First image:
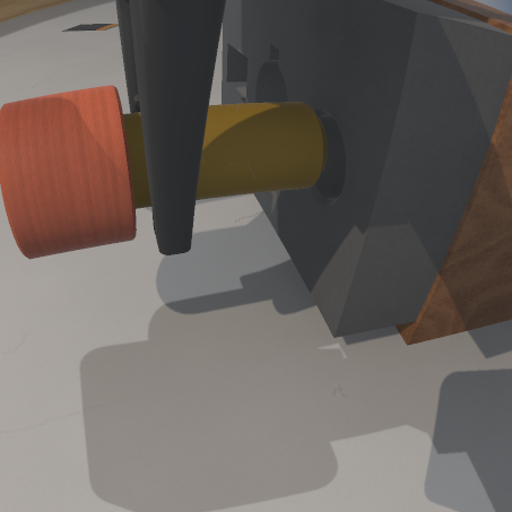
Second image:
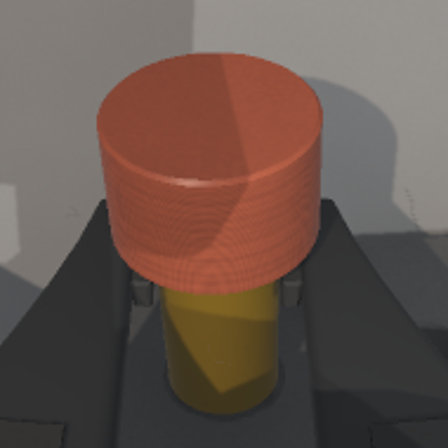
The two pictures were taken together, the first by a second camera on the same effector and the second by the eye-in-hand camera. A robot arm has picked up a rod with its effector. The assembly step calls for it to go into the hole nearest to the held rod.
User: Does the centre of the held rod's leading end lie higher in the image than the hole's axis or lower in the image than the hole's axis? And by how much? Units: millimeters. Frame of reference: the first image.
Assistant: 2.5 mm higher

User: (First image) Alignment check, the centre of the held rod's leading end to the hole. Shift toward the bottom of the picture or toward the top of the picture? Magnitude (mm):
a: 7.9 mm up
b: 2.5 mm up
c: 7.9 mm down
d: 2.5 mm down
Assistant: d

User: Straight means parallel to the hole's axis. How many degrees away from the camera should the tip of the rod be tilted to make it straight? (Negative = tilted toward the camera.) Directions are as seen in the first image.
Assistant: -2°

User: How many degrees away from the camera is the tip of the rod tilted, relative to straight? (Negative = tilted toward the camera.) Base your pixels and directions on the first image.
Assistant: 2°

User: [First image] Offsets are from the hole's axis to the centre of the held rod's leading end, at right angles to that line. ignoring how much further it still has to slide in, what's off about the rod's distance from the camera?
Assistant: it's too close

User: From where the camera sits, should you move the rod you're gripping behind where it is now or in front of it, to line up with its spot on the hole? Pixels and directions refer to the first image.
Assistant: Behind
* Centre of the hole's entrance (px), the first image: (321, 157)
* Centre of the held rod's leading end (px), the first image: (311, 144)
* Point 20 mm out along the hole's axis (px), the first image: (218, 165)
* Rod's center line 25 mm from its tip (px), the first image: (176, 155)
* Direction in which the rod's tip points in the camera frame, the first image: [0.97, -0.18, 0.19]
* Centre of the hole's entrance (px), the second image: (224, 375)
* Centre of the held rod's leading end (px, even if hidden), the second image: (224, 379)
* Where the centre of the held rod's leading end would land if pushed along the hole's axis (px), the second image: (223, 389)
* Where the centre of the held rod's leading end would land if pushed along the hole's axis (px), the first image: (324, 144)
